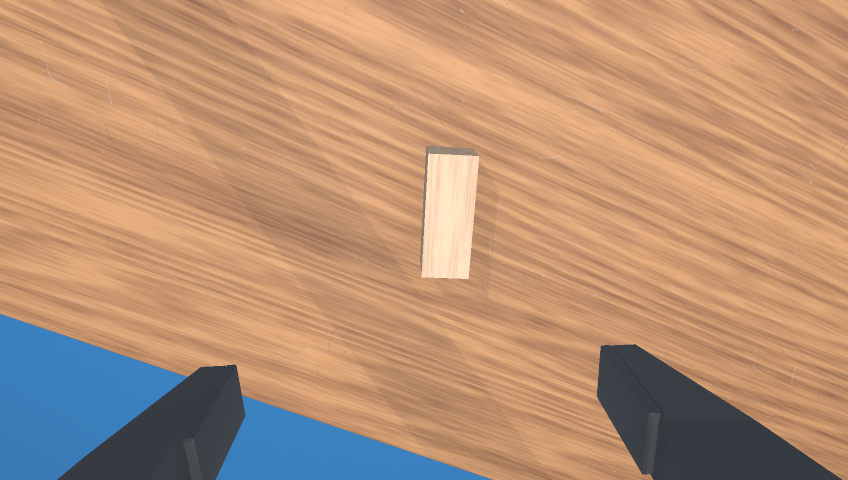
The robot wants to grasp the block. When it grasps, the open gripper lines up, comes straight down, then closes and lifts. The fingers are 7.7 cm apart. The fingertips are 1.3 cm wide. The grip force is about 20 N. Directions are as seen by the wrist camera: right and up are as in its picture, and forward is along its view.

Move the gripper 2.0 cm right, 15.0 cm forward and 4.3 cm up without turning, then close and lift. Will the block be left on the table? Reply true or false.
false

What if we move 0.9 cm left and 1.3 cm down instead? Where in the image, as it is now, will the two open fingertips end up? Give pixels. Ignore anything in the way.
[200, 449] and [556, 429]

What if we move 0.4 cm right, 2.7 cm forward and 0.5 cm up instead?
[291, 342] and [576, 328]

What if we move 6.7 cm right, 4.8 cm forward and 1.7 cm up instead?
[515, 287] and [761, 275]

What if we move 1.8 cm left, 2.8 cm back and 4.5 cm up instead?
[65, 160] and [545, 139]

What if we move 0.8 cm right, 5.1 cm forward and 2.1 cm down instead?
[325, 409] and [568, 396]

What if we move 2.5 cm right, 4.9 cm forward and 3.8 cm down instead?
[379, 467] and [626, 453]

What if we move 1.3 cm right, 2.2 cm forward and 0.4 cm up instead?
[321, 350] and [618, 334]

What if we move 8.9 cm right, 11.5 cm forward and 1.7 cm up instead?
[536, 275] and [709, 266]
